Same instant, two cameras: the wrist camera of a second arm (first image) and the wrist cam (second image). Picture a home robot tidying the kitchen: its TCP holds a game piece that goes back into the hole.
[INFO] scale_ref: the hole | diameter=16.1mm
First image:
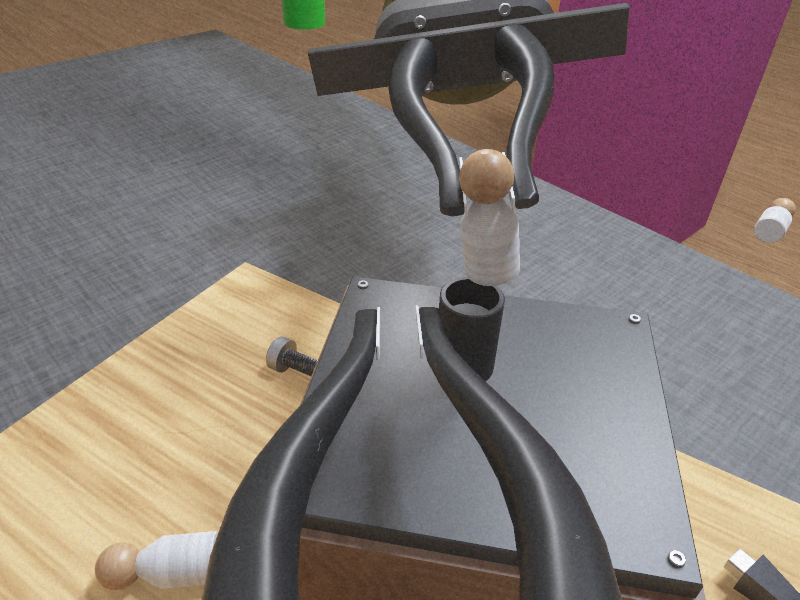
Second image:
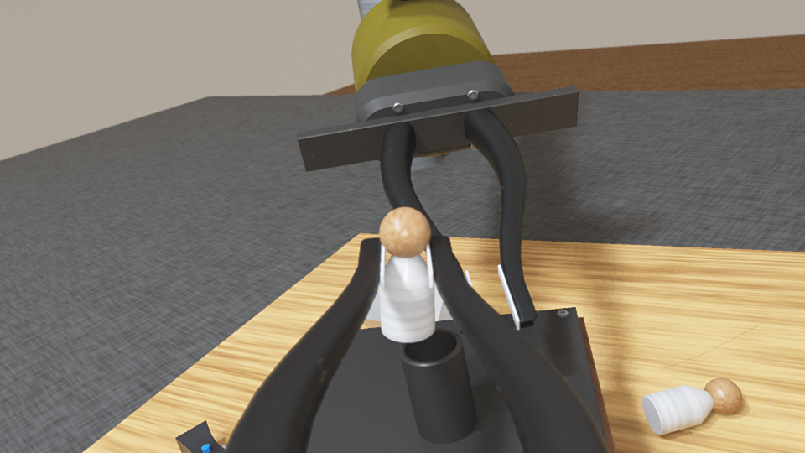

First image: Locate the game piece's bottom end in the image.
[492, 270]
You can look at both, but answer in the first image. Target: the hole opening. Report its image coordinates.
[472, 295]
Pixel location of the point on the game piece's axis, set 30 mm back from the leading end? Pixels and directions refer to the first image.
[486, 178]
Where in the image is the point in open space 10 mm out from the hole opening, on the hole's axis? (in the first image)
[475, 268]
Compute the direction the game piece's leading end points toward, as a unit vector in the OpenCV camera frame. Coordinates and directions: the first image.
[0.15, 0.77, 0.62]
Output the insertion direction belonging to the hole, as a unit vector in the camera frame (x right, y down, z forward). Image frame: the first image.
[-0.02, 0.78, 0.63]
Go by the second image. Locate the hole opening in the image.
[430, 345]
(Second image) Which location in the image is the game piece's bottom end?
[408, 329]
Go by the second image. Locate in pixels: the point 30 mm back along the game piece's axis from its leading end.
[405, 234]
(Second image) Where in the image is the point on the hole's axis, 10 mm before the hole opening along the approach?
[424, 317]
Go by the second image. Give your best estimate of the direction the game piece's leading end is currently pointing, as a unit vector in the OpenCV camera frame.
[0.03, 0.93, 0.37]
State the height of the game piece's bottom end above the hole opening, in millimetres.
8.1 mm
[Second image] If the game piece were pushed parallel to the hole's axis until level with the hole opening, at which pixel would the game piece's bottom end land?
[413, 352]
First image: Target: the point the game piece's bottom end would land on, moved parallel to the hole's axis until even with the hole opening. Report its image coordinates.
[489, 291]
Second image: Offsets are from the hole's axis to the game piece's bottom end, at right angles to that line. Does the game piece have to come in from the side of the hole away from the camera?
No
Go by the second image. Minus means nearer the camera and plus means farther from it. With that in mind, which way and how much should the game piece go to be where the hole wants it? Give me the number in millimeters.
+1.6 mm
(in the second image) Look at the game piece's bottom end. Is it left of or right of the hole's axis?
left
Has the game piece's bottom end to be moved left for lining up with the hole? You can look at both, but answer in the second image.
no
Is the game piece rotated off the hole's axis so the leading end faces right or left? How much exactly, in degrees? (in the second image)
left, 9 degrees
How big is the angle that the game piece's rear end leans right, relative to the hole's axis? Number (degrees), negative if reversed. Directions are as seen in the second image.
9
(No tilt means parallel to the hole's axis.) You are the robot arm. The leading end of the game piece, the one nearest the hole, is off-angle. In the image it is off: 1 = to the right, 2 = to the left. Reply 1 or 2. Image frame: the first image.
1
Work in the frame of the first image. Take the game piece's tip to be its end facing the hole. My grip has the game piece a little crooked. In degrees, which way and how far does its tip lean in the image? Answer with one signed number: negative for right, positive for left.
-9°
